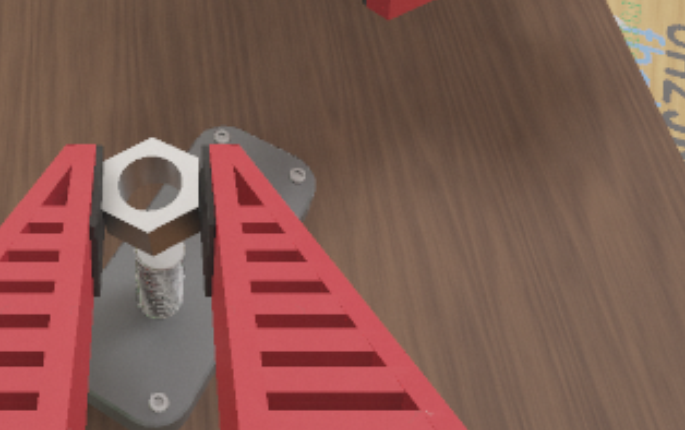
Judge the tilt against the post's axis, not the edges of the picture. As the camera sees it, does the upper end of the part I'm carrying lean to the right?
No

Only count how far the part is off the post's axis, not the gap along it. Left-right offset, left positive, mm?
1 mm

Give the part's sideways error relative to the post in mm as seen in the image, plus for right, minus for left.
-1 mm

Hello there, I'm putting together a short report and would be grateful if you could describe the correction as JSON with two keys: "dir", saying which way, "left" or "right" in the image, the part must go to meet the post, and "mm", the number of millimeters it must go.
{"dir": "right", "mm": 1}

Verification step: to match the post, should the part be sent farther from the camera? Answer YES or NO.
YES

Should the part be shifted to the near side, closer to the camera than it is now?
No

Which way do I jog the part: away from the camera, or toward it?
away
